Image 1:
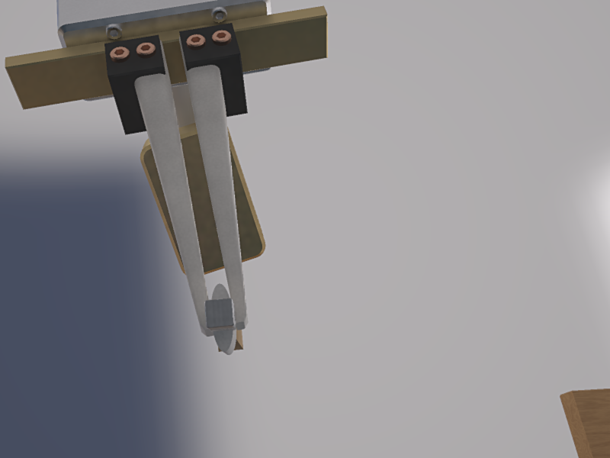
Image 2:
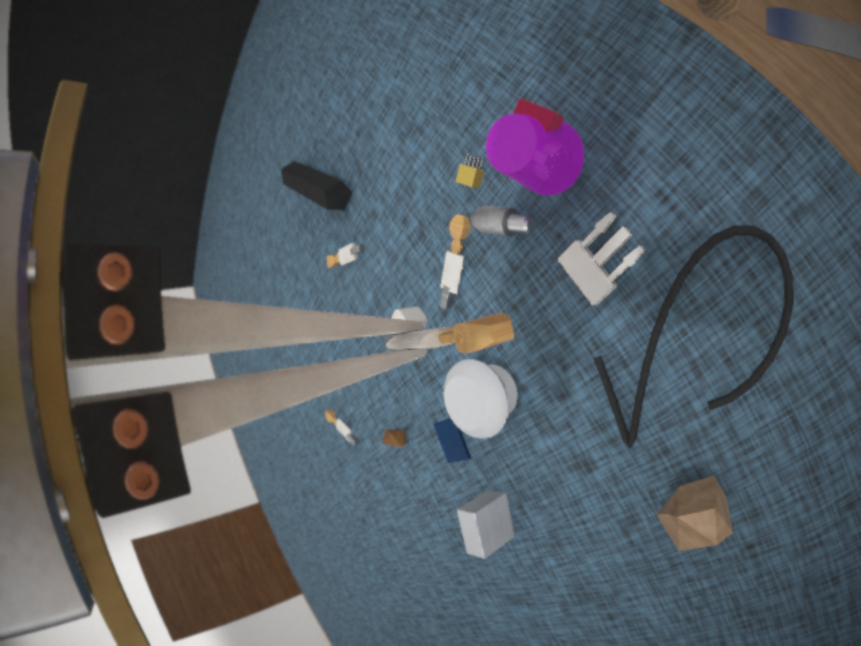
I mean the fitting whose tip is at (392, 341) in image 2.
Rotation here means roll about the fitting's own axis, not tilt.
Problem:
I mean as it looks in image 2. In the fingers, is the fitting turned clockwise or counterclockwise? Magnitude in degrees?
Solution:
Counterclockwise, 7°

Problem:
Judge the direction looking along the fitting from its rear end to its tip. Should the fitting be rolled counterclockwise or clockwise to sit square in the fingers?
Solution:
Clockwise
